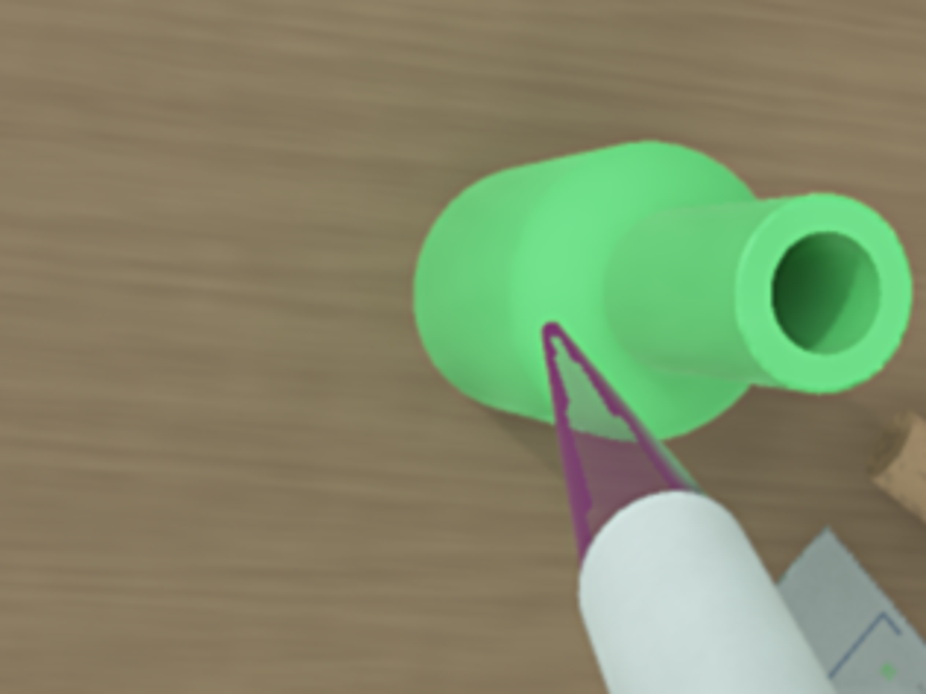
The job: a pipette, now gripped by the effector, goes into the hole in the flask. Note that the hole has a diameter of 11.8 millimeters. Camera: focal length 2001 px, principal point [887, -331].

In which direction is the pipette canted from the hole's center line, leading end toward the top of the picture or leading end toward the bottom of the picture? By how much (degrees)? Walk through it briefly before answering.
Leading end at [551, 331]
50 mm back along its center line: [667, 582]
If it were straight, that would be at [743, 351]
The difference has a component of 235.6 px toward the bottom of the picture
At about 17.69 px/mm, that's 235.6 / 17.69 = 13.3 mm
Its rear end leans asin(13.3 / 50) = 15° that way, so its leading end points toward the top of the picture
So: 15° up

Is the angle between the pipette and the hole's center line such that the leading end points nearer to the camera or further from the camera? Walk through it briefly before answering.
Leading end at [551, 331]
50 mm back along its center line: [667, 582]
If it were straight, that would be at [743, 351]
The difference has a component of 49.4 px nearer to the camera
At about 15.71 px/mm, that's 49.4 / 15.71 = 3.1 mm
Its rear end leans asin(3.1 / 50) = 4° that way, so its leading end points further from the camera
So: Further

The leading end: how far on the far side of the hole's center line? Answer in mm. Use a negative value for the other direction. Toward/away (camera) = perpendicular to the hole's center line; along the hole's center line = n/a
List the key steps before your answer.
Leading end at [551, 331], hole at [826, 292]
Gap along the axis ≈ 19.7 mm
Pushed straight in, it lands at [500, 326]
Its miss has a component of 321.5 px nearer to the camera
Scale that way ≈ 10.06 px/mm
Offset = 321.5 / 10.06 = 32.0 mm
So: -32.0
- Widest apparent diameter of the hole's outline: 125 px
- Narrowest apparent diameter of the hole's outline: 110 px
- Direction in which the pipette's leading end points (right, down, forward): [-0.30, 0.02, 0.95]
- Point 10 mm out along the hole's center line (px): [864, 293]
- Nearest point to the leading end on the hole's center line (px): [904, 294]
